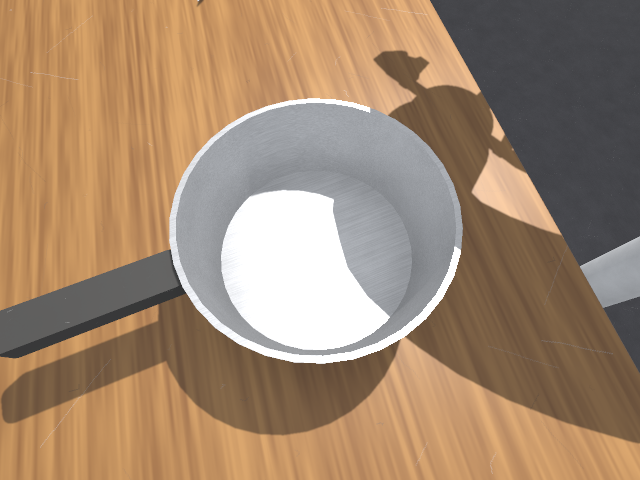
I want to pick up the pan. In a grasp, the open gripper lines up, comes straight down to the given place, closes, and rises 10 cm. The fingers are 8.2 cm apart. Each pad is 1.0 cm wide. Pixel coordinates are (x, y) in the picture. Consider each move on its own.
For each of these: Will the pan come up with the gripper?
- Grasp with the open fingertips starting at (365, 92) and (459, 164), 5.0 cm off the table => No.
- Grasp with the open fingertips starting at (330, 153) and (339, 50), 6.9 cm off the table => No.
